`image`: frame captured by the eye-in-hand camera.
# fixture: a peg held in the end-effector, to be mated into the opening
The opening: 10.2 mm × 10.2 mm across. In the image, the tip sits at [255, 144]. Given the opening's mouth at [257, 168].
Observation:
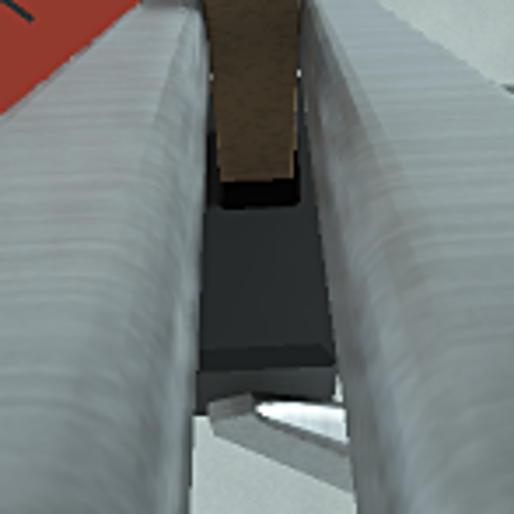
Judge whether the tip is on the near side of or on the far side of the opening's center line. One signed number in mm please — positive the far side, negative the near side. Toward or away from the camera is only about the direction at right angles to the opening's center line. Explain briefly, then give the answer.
Tip at [255, 144], opening at [257, 168]
Gap along the axis ≈ 4.7 mm
Pushed straight in, it lands at [256, 156]
Its miss has a component of 11.7 px to the far side
Scale that way ≈ 7.62 px/mm
Offset = 11.7 / 7.62 = 1.5 mm
So: +1.5
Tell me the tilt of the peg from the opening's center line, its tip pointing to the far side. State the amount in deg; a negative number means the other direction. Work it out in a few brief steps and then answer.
If it were straight, the peg would be seen about 18° from end-on
It's seen about 18° from end-on
Its back end leans 18 - 18 = 0°
So: 0
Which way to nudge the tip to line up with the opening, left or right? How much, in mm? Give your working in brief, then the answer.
Tip at [255, 144], opening at [257, 168]
Gap along the axis ≈ 4.7 mm
Pushed straight in, it lands at [256, 156]
Its miss has a component of 1.0 px left
Scale that way ≈ 7.92 px/mm
Offset = 1.0 / 7.92 = 0.1 mm
So: right, 0.1 mm
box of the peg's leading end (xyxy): [218, 109, 293, 181]
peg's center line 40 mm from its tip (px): [252, 17]
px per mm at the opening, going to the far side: 7.7
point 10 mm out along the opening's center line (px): [256, 142]
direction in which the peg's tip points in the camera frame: [-0.02, 0.45, 0.89]
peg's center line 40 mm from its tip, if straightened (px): [249, 17]
